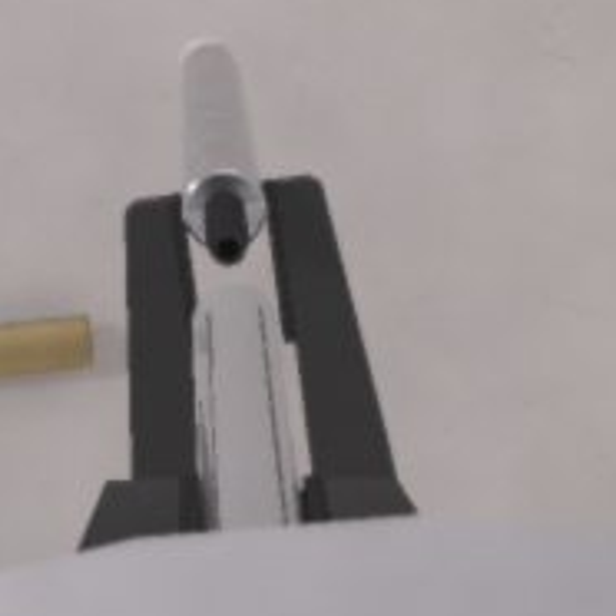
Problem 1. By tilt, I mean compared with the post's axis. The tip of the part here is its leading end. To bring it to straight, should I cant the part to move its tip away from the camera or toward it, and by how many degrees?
Tip away from the camera, 8°
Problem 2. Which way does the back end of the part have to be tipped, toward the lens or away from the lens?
Toward the lens
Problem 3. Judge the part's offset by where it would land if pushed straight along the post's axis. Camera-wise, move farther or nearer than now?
Farther
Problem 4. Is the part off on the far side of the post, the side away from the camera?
No
